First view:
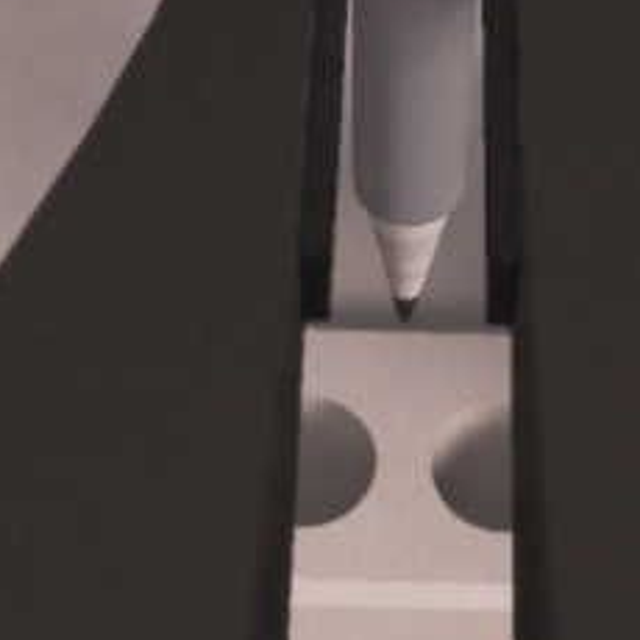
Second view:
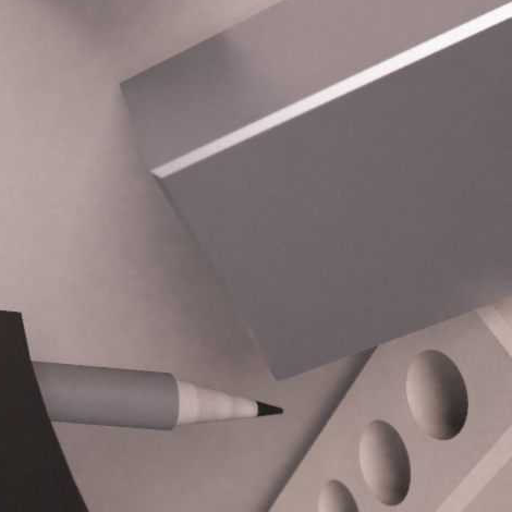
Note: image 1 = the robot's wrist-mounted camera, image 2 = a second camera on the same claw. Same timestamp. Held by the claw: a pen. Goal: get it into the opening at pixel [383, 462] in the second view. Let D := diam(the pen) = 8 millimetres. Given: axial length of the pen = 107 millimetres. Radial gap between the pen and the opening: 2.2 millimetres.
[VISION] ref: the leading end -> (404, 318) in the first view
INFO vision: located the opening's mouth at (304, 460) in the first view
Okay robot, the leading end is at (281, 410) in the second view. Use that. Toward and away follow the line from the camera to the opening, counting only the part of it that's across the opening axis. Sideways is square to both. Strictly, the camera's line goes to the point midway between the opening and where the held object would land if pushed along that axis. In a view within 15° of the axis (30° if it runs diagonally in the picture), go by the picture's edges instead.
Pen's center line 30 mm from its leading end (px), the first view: (412, 68)
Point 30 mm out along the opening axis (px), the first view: (293, 255)
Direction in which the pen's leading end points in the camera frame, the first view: [-0.01, 0.70, 0.72]
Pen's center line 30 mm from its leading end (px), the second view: (88, 394)
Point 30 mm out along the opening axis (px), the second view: (201, 448)
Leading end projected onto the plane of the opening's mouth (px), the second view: (402, 420)
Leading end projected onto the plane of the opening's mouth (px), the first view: (402, 446)
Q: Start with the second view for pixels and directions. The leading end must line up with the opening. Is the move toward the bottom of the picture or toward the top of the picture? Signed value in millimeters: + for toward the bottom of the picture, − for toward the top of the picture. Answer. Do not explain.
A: 6.1
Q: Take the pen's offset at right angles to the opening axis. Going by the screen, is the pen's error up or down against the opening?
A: The error is up on the screen.
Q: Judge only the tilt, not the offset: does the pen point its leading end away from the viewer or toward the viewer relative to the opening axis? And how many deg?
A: Away, 0.4°
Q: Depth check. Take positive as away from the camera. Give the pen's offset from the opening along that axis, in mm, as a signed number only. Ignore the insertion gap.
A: -5.7
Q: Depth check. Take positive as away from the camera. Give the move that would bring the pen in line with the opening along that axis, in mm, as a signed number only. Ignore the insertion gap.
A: +5.7
